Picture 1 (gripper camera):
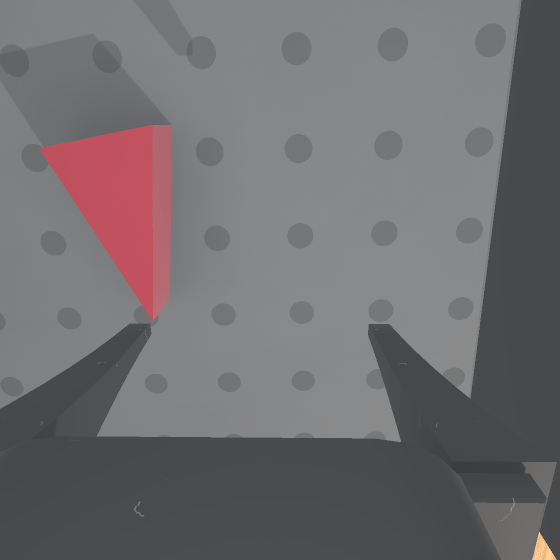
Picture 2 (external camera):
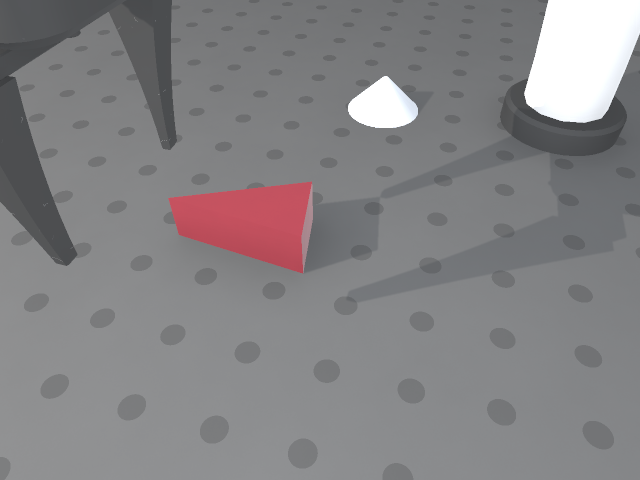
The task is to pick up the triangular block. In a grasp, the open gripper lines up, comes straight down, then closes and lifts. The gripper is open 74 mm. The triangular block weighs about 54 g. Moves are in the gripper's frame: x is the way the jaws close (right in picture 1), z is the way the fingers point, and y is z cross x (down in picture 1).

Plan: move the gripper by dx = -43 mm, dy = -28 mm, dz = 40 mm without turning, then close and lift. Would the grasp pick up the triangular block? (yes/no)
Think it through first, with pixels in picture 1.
Open fingertips: [69, 222] and [250, 222]
Their height above the table: 39 mm
Way in: clear.
Between the pads: nothing. They close 8 mm short of it.
Answer: no

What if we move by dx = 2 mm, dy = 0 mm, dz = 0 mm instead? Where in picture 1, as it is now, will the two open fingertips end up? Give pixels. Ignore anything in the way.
[155, 328] and [373, 329]

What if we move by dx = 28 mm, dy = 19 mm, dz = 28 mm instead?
[243, 341] and [422, 341]

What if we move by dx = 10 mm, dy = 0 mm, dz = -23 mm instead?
[163, 362] and [418, 363]

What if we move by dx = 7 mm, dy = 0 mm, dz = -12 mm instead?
[160, 344] and [396, 345]
